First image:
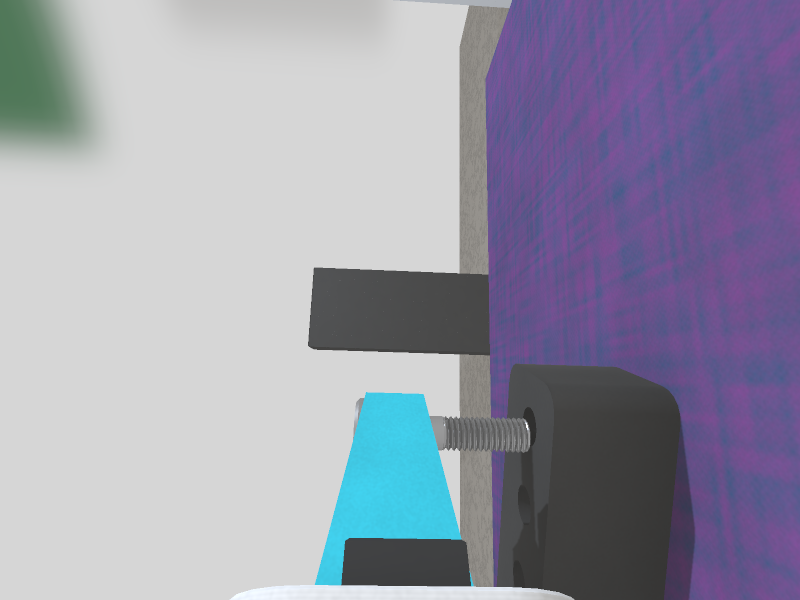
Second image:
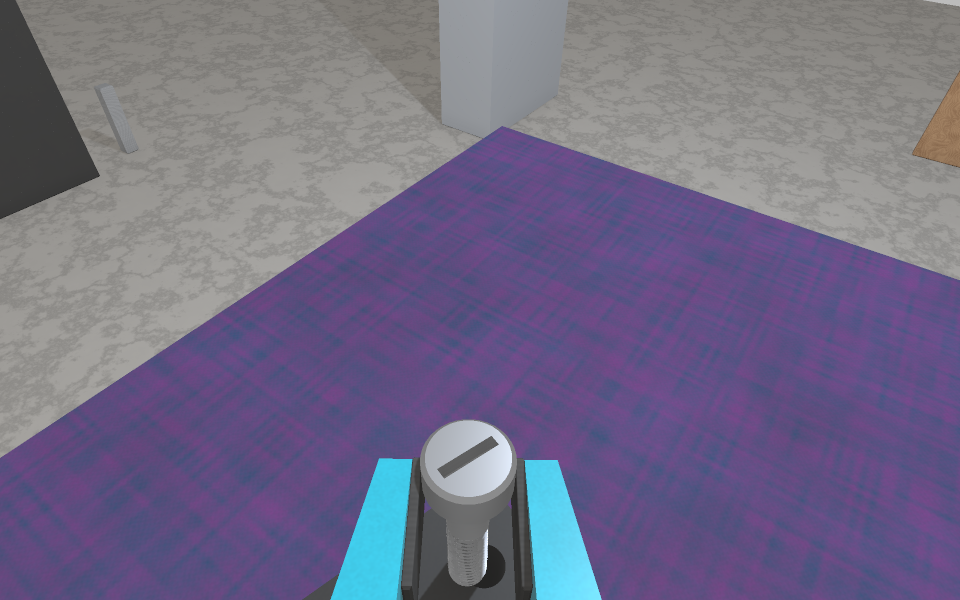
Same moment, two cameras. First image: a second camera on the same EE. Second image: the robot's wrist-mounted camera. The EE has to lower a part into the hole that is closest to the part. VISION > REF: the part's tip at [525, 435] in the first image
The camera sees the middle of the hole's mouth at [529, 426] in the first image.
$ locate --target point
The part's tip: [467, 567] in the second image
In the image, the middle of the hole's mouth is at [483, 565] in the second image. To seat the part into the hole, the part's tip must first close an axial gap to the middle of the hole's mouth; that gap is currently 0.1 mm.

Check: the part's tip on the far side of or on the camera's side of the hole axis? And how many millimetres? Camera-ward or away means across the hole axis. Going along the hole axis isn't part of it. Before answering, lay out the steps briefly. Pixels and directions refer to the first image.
The first image: tip at [525, 435], hole at [529, 426]
The second image: tip at [467, 567], hole at [483, 565]
Let g be the gap along the axis, d the offset away from the first image's camera, and s the offset downward in the first image
s ≈ 2.5 mm
In the first image it looks 1.3 mm out along the axis: 0.94 g + 0.34 d = 1.3
In the second image it looks -4.2 mm across the axis (right is positive): -0.9 d - 0.44 s = -4.2
Solving: g = 0.1 mm, d = 3.4 mm
Answer: far side, 3.4 mm

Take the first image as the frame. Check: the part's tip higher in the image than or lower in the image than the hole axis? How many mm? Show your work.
Tip at [525, 435], hole at [529, 426]
Gap along the axis ≈ 0.1 mm
Pushed straight in, it lands at [525, 435]
Its miss has a component of 9.0 px down in the image
Scale that way ≈ 3.53 px/mm
Offset = 9.0 / 3.53 = 2.5 mm
Answer: lower, 2.5 mm
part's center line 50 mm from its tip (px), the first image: [358, 430]
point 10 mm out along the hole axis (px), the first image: [495, 425]
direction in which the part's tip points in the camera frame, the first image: [1.00, 0.04, 0.04]
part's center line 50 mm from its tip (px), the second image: [468, 459]
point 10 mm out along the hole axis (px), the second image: [484, 548]
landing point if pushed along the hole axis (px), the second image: [467, 567]

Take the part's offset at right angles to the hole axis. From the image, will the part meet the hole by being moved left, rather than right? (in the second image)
No

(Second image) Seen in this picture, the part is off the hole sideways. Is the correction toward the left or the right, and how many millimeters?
Toward the right, 4.2 mm

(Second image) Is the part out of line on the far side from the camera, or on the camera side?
On the camera side, 0.6 mm.
